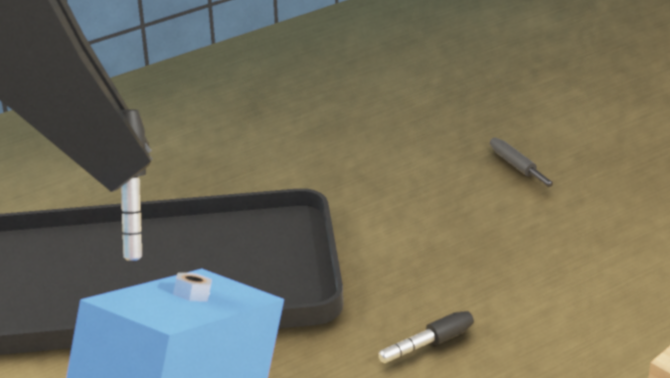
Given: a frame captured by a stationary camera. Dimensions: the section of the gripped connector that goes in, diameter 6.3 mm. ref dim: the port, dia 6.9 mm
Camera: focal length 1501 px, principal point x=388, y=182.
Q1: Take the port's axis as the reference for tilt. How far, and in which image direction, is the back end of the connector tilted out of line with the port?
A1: 12° to the left

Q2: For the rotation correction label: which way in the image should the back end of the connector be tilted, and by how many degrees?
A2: Right, 12°

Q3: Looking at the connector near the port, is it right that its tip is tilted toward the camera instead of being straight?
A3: Yes

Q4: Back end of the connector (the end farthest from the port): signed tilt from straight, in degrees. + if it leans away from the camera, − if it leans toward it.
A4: 6°

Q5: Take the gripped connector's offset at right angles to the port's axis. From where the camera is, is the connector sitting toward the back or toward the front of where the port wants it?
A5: front

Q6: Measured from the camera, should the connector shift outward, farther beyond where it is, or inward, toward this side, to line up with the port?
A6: Outward

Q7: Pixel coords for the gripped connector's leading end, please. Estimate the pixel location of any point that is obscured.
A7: x=132, y=259

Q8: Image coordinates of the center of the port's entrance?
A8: x=194, y=278

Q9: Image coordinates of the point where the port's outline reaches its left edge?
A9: x=184, y=277

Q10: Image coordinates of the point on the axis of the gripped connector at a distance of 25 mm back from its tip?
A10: x=130, y=188

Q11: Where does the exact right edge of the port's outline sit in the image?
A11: x=203, y=280

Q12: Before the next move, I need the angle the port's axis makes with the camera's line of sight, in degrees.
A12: 73

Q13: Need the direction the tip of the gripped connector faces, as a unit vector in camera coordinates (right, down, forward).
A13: [0.01, 0.99, 0.13]

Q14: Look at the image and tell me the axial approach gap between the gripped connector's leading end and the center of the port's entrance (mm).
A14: 4

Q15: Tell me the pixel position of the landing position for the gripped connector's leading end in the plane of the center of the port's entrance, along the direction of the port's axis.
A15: x=130, y=269
